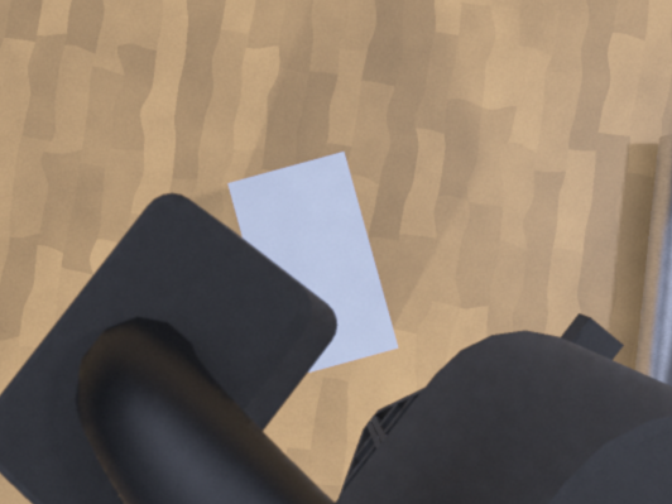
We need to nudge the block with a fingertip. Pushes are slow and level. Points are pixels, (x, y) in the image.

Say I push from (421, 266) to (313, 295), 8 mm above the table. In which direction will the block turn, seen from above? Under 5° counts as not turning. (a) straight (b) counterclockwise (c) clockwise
c

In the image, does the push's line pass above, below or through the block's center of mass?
Below it

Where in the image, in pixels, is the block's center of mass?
(312, 265)

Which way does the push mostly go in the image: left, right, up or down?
left
